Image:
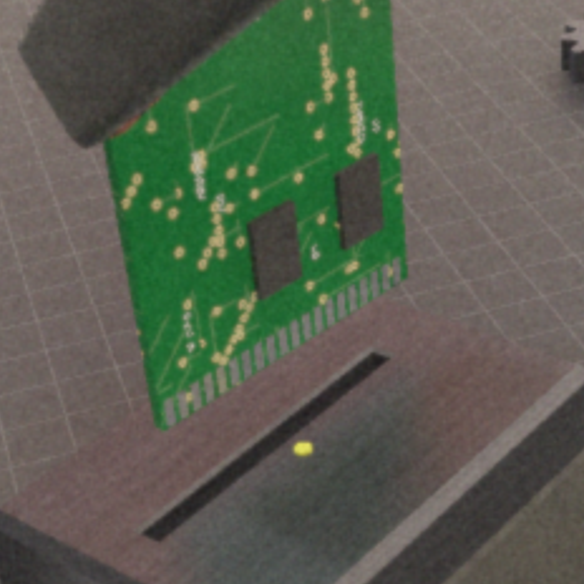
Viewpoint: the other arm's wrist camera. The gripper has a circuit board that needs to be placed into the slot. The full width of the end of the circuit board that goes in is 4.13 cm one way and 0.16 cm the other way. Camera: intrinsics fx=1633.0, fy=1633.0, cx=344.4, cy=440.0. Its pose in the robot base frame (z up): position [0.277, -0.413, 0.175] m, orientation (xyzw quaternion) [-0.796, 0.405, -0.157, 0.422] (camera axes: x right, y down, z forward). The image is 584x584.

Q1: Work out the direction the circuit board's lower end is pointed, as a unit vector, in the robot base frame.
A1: [0.00, 0.02, -1.00]
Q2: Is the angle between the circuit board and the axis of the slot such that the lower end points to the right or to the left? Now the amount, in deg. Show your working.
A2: Lower end at (288, 349)
30 mm back along its center line: (261, 124)
If it were straight, that would be at (257, 122)
The difference has a component of 3.5 px to the right
At about 9.09 px/mm, that's 3.5 / 9.09 = 0.4 mm
Its tail end leans asin(0.4 / 30) = 1° that way, so its lower end points to the left
=> Left, 1 degree
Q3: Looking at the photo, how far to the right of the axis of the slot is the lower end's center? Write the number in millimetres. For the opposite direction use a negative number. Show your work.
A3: Lower end at (288, 349), slot at (272, 437)
Gap along the axis ≈ 7.1 mm
Pushed straight in, it lands at (294, 397)
Its miss has a component of 27.5 px to the right
Scale that way ≈ 8.22 px/mm
Offset = 27.5 / 8.22 = 3.3 mm
=> 3.3
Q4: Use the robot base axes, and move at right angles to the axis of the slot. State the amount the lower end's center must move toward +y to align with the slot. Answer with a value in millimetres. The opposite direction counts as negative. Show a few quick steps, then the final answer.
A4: Move to the right ≈ -3.3 mm, along [0.71, -0.71, 0.00]
Move away from the viewer ≈ -7.8 mm, along [0.71, 0.71, 0.00]
y: -3.3 × -0.71 + -7.8 × 0.71 = -3.2 mm
=> -3.2
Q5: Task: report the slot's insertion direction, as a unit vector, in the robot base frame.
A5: [0.00, 0.00, -1.00]
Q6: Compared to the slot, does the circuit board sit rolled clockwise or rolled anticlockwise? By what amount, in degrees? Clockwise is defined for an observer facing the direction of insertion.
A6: Clockwise, 5 degrees
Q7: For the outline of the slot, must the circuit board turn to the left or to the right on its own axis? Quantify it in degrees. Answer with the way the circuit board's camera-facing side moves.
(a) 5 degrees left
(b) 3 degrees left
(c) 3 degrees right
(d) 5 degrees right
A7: d
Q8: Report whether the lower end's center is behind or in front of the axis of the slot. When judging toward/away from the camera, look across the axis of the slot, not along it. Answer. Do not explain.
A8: Behind
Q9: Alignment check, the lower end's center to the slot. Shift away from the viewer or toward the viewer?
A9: Toward
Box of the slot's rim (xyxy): [139, 348, 390, 539]
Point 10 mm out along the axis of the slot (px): (262, 368)
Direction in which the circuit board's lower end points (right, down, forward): [0.08, 0.79, 0.61]
